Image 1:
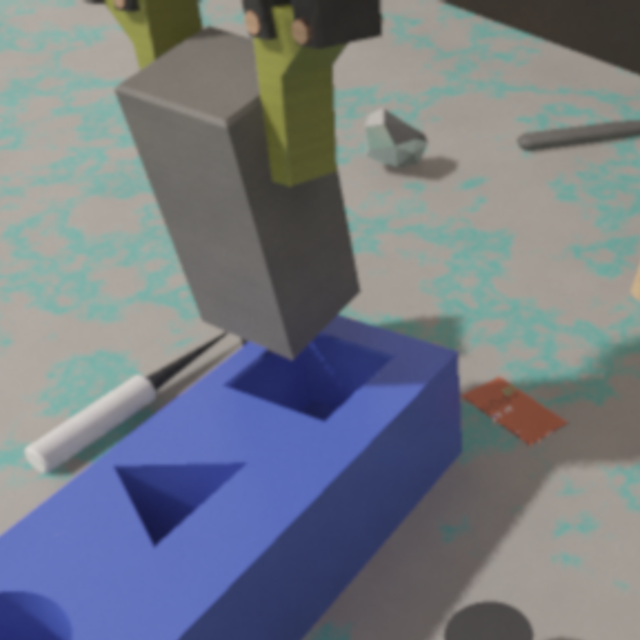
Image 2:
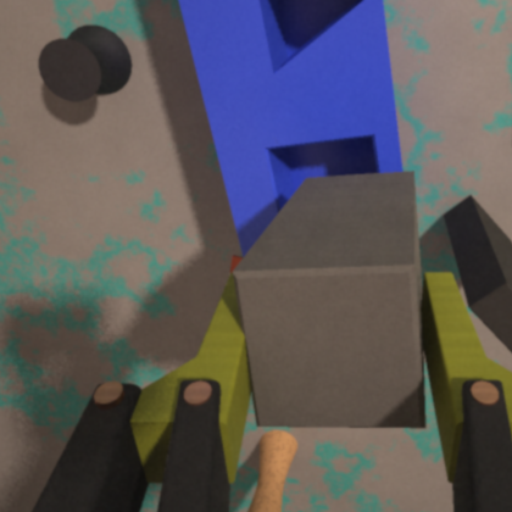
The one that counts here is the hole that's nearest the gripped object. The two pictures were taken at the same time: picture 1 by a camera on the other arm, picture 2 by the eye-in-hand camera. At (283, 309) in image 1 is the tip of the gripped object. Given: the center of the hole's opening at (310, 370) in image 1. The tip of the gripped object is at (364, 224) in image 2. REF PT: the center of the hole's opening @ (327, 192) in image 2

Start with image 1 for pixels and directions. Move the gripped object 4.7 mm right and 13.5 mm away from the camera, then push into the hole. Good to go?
Not yet. That move goes the wrong way. Swing the gripped object's back end 3° right and 8° away from the camera, pivoting on its tip. Roll it 2° counterclockwise, as seen from its back end. Shift the gripped object 4.7 mm right and 13.5 mm toward the camera. Then push it straight in.
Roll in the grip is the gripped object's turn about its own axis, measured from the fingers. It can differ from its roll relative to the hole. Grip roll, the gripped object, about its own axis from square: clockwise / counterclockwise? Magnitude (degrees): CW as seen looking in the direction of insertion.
counterclockwise, 6°
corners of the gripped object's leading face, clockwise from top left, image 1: (208, 323), (274, 263), (356, 295), (293, 359)
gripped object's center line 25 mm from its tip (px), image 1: (264, 242)
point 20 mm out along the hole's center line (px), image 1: (300, 315)
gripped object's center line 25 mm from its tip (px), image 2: (356, 254)
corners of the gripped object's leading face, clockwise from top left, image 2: (310, 179), (411, 173), (417, 269), (321, 272)
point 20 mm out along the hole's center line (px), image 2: (322, 217)
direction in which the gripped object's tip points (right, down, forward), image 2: [0.13, -0.24, 0.96]
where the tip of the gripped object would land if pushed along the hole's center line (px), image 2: (365, 205)
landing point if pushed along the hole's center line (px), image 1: (291, 349)
